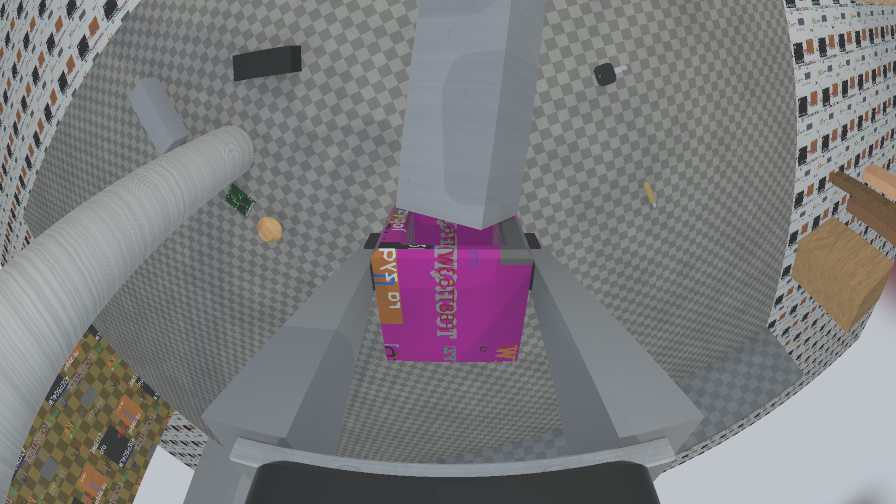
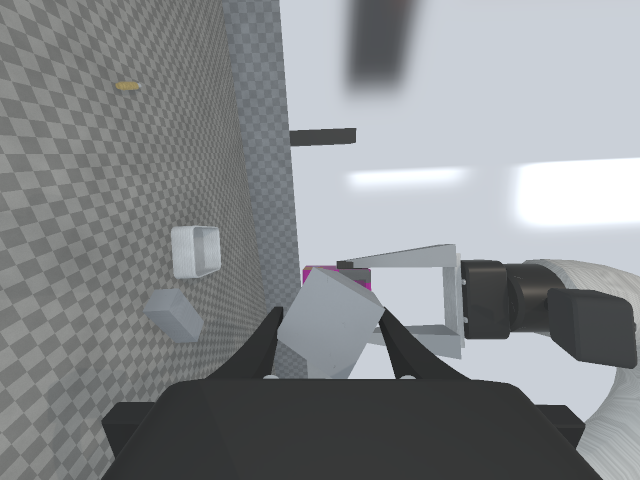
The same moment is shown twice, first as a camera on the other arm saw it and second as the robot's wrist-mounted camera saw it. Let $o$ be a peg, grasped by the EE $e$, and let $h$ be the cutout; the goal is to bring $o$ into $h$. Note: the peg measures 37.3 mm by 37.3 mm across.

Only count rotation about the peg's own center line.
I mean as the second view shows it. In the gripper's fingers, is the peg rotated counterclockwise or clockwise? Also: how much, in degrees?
clockwise, 31 degrees
